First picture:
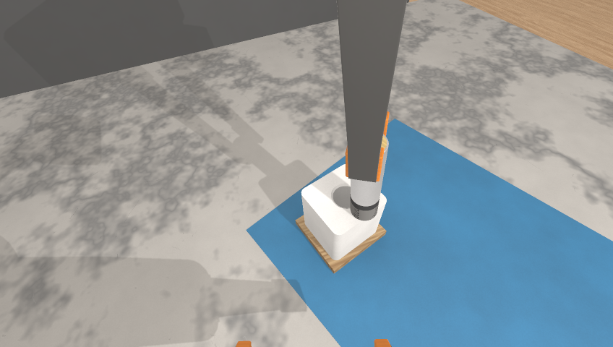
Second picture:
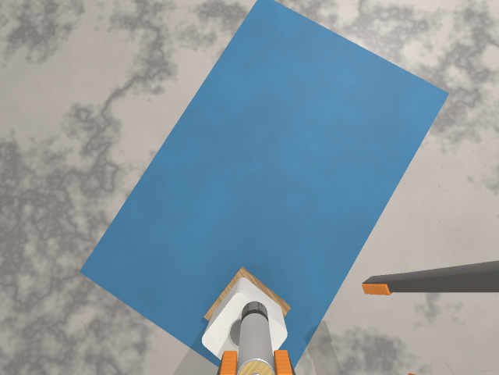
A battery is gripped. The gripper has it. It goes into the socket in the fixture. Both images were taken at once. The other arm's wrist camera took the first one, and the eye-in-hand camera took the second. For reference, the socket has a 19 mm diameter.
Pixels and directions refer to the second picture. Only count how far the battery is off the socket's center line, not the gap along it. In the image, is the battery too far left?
No
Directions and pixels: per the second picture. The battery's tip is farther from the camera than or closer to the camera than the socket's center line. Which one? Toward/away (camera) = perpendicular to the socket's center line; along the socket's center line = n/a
closer
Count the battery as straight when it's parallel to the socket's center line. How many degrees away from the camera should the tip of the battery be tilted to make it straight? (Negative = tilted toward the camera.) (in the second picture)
4°
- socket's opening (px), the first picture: (346, 195)
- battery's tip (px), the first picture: (363, 209)
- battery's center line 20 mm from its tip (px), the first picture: (365, 192)
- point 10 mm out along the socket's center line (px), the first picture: (347, 187)
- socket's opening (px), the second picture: (243, 334)
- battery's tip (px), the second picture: (254, 314)
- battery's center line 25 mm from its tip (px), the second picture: (255, 332)
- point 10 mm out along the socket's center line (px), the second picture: (242, 340)
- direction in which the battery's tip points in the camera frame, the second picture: [0.01, 0.03, 1.00]
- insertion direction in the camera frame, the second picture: [0.03, 0.11, 0.99]
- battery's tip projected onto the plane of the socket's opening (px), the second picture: (254, 313)
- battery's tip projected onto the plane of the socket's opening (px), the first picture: (363, 209)
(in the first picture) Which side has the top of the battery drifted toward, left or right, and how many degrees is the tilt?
Left, 4°
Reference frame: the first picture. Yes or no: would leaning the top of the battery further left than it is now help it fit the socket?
no
